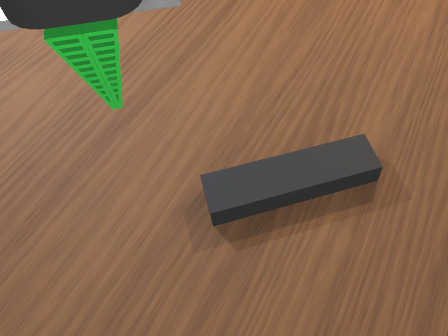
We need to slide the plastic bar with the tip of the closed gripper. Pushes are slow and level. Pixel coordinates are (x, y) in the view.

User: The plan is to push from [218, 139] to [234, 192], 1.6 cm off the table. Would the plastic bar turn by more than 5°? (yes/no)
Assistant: yes
